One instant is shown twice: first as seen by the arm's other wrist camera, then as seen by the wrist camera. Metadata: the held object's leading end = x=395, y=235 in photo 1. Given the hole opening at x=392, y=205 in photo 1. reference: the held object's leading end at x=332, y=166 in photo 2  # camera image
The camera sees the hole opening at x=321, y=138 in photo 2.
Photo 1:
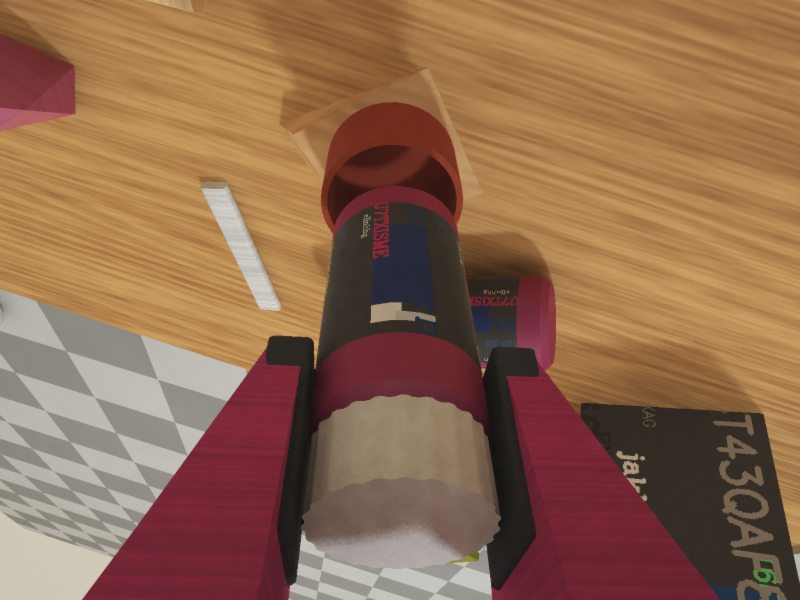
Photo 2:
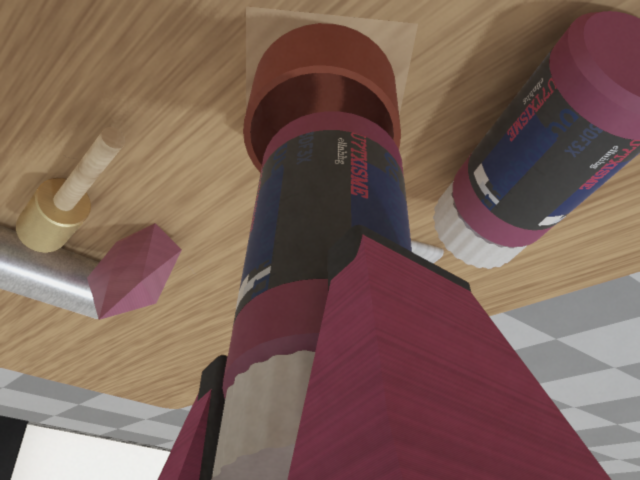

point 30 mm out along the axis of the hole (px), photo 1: x=393, y=288
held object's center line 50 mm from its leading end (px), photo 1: x=398, y=422
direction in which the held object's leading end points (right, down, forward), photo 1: [-0.01, -0.67, 0.74]
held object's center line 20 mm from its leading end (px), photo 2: x=330, y=233
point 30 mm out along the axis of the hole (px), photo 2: x=316, y=234
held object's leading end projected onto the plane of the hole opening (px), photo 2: x=333, y=141
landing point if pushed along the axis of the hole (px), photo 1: x=395, y=213

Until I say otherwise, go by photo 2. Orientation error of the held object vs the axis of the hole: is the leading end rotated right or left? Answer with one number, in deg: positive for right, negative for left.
0

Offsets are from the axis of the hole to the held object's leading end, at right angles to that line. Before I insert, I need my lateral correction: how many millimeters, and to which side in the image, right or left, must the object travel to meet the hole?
2.5 mm, left

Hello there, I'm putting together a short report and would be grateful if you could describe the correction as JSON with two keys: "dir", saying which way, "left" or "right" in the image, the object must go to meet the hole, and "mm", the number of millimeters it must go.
{"dir": "left", "mm": 2.5}
